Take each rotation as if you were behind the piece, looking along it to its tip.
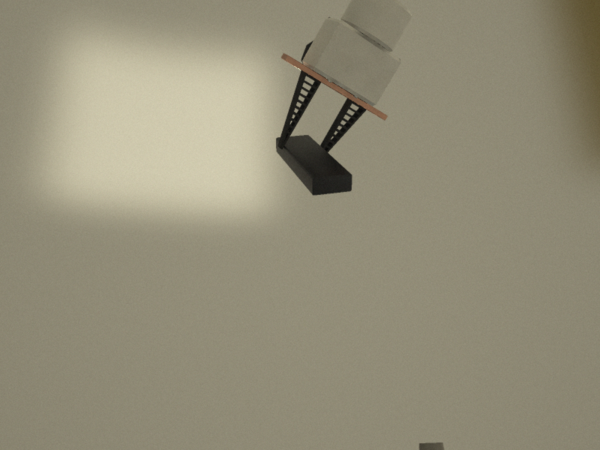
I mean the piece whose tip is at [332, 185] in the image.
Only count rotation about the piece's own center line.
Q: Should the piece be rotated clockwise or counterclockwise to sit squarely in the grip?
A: Counterclockwise
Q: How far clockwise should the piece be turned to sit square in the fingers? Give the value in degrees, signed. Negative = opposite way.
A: -32
